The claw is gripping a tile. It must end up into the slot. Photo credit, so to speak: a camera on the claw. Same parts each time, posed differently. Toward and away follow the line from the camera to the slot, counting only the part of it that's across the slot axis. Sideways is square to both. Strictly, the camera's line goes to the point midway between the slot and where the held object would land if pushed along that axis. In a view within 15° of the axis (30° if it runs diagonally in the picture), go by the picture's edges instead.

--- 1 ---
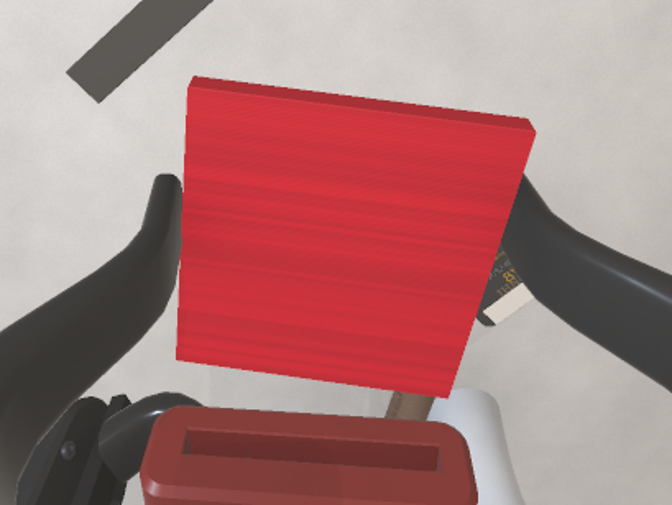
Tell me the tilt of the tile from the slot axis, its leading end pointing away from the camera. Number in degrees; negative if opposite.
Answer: 0
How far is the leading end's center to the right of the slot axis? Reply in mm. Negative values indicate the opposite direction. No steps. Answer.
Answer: 0
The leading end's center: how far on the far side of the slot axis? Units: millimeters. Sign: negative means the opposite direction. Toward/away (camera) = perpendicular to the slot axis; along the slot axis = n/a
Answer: 0
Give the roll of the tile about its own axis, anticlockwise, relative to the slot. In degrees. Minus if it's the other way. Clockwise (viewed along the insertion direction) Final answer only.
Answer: 0
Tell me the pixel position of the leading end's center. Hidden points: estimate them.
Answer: (311, 370)
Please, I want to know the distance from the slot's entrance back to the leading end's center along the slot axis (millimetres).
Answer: 26 mm

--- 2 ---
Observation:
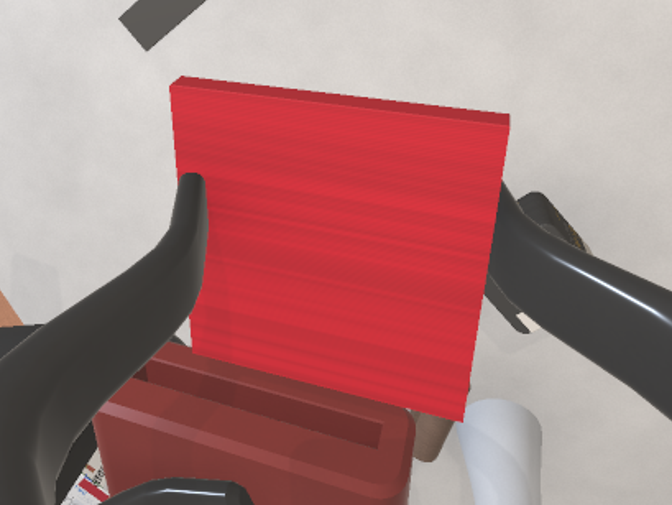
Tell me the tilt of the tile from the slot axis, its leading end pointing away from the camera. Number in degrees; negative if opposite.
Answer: -2
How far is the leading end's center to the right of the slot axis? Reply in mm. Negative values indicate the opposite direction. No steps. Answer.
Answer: 16
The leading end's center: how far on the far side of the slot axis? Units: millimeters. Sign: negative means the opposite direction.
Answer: -5
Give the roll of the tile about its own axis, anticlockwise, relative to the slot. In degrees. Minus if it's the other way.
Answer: 1
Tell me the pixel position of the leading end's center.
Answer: (321, 377)
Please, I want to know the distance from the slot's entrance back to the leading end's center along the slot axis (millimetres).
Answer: 13 mm

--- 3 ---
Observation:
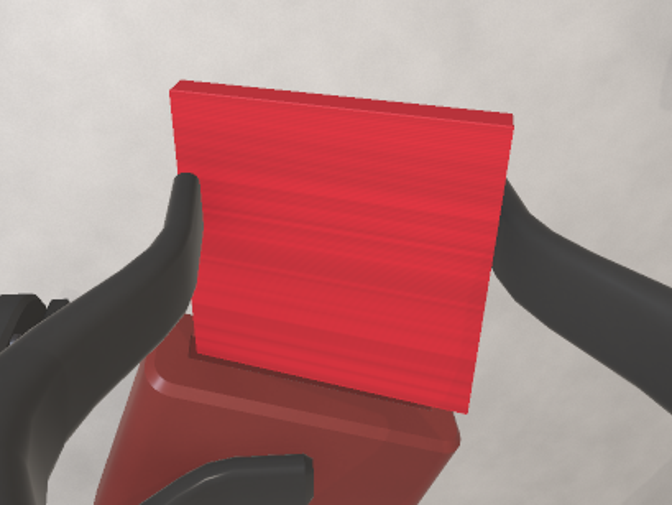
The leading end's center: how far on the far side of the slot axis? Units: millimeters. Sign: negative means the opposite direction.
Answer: -9
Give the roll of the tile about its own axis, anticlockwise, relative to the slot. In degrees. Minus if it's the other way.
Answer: -18
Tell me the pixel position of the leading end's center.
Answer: (326, 373)
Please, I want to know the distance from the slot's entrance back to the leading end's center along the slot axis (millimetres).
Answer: 10 mm

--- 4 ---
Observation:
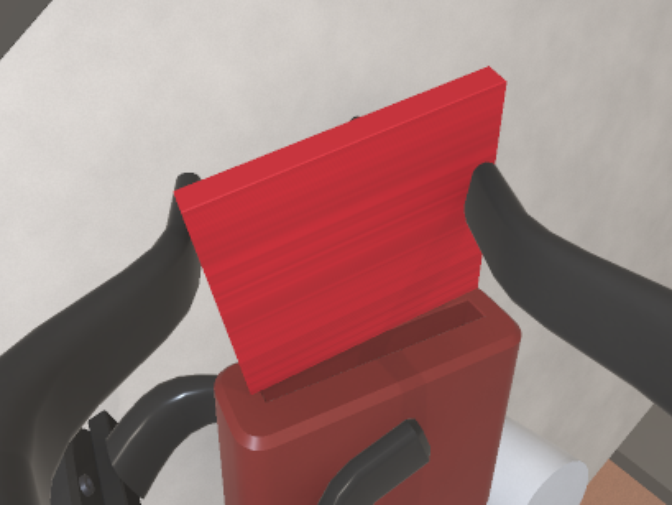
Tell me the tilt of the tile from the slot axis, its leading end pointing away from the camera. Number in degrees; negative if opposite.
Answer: 17
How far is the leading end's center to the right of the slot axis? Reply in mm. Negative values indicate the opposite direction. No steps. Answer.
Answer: -3
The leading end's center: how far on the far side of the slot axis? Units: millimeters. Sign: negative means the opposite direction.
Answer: -2
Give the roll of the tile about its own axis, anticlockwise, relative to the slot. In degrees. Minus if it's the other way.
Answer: -3
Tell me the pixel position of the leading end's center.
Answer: (363, 330)
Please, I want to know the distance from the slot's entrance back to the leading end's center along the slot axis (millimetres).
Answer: 7 mm

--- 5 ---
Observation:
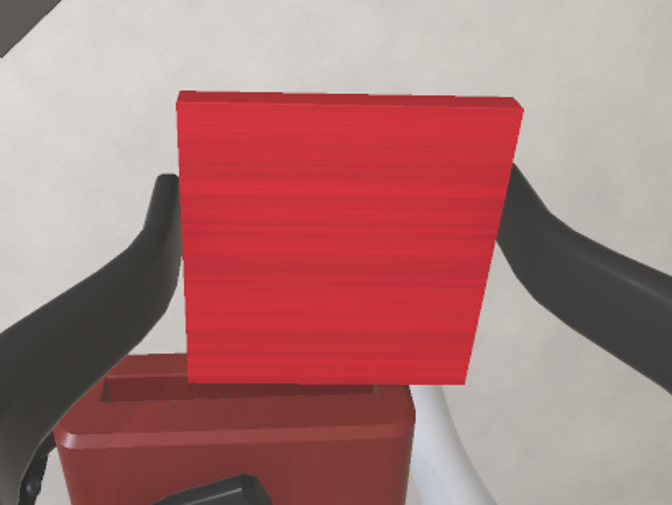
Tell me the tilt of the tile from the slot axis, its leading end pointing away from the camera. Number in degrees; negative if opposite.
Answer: -1
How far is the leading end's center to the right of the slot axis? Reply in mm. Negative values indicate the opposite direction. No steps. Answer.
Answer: 19
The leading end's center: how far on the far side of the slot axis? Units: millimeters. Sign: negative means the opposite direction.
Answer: -1
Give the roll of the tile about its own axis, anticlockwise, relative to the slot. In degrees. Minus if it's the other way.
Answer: -1
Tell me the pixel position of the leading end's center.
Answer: (326, 375)
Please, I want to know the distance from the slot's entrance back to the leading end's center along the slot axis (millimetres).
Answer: 4 mm

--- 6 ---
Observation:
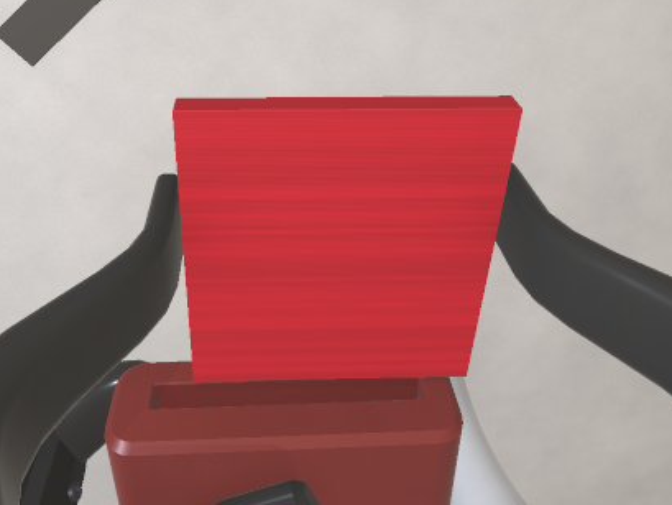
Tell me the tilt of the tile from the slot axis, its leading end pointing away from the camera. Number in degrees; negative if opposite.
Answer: 1
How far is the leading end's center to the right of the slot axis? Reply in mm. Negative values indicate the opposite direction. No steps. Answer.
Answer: 9
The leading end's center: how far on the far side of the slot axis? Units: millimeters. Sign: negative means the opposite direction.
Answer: 1
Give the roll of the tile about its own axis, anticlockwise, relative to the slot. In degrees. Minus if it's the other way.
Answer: 0
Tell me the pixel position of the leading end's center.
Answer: (329, 369)
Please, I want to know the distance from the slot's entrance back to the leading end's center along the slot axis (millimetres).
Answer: 6 mm

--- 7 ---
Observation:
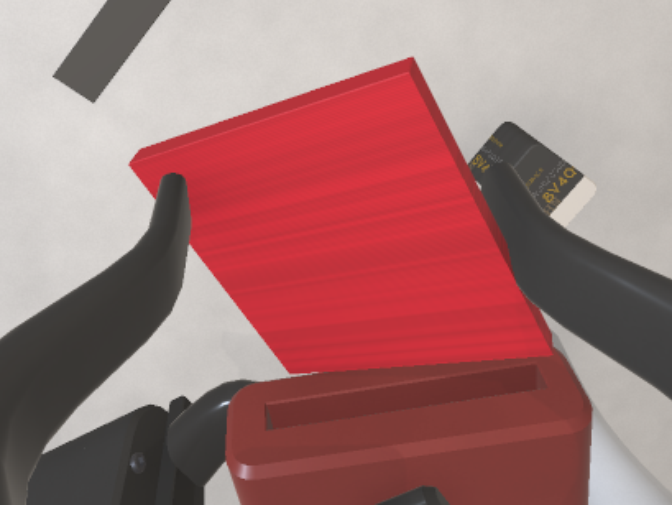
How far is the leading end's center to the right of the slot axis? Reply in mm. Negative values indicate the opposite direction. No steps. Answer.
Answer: 2
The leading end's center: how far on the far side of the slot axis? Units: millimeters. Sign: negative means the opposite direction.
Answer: 2
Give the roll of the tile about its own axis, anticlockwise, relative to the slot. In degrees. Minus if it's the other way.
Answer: -21
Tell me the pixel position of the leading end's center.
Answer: (408, 356)
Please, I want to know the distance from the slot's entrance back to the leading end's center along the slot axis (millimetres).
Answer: 10 mm

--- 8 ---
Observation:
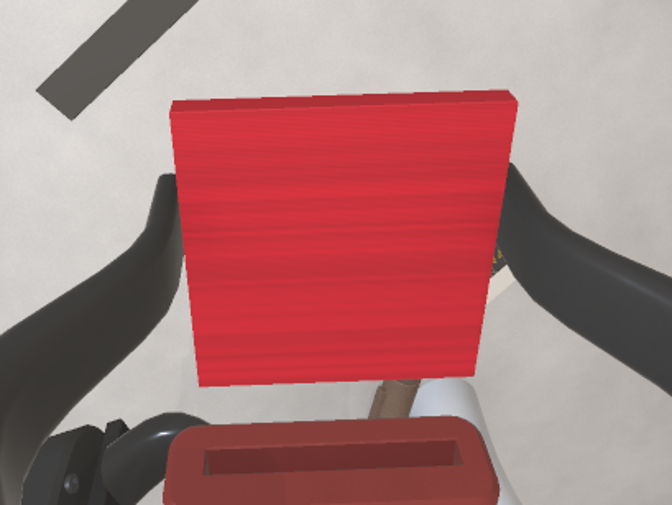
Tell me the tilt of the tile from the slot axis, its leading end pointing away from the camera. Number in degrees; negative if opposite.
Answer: 0
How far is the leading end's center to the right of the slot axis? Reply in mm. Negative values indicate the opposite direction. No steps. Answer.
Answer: 0
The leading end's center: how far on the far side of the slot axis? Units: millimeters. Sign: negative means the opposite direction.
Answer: 0
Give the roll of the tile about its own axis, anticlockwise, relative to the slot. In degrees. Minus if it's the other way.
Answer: 0
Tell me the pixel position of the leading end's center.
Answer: (335, 373)
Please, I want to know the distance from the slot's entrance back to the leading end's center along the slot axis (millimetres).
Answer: 28 mm
